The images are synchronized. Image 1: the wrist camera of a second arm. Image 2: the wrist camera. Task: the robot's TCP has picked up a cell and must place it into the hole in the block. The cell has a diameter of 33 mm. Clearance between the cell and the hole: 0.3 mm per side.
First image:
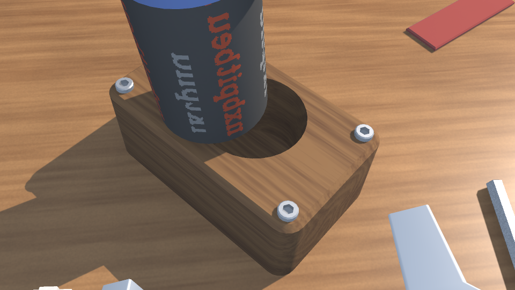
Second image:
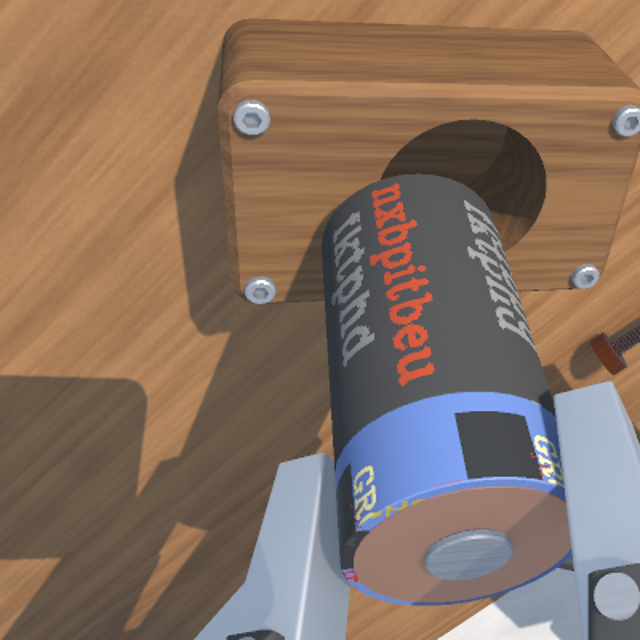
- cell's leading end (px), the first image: (213, 100)
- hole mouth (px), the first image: (253, 114)
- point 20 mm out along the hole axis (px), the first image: (255, 67)
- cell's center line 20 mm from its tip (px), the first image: (204, 52)
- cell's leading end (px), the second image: (409, 244)
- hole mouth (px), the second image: (462, 199)
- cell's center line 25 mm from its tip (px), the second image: (428, 343)
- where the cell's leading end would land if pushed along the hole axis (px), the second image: (406, 230)
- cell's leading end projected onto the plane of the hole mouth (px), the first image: (214, 109)
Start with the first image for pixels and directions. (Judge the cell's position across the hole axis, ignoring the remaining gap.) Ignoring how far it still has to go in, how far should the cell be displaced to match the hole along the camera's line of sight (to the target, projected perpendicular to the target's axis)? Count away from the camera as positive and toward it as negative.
-2 mm
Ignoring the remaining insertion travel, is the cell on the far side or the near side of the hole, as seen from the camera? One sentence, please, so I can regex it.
It is on the far side.
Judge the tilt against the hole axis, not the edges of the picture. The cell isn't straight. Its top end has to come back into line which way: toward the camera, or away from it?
away
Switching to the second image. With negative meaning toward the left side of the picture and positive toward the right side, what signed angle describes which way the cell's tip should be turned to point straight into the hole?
-4°
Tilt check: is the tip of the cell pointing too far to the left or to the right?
right
